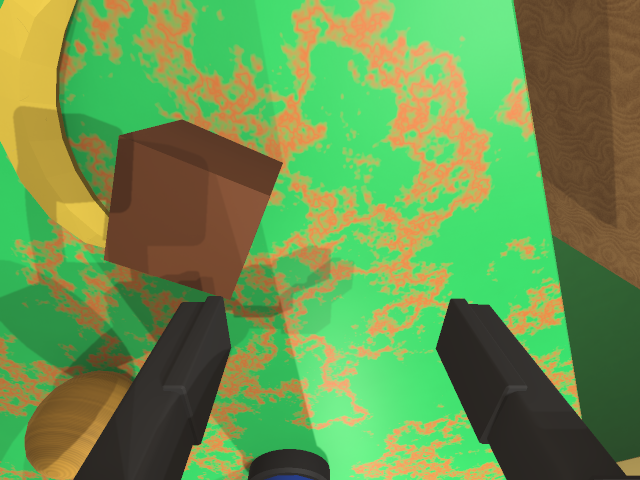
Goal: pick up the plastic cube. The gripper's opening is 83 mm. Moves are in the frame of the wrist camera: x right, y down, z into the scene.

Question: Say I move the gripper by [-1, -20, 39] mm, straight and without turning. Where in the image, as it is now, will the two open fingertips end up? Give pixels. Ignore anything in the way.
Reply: [249, 262] and [409, 264]

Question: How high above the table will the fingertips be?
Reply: 42 mm

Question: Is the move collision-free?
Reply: No

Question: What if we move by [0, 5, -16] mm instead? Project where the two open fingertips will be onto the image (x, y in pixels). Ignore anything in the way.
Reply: [211, 352] and [462, 353]

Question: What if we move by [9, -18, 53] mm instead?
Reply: [272, 264] and [418, 266]

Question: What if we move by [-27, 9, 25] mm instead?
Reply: [187, 326] and [363, 327]

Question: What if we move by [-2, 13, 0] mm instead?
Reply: [221, 358] and [436, 358]

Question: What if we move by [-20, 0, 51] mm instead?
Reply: [220, 297] and [369, 298]

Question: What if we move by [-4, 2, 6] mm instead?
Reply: [223, 324] and [426, 325]

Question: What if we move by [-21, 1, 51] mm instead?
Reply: [219, 298] and [367, 299]

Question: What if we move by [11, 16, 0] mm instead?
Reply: [256, 364] and [469, 365]
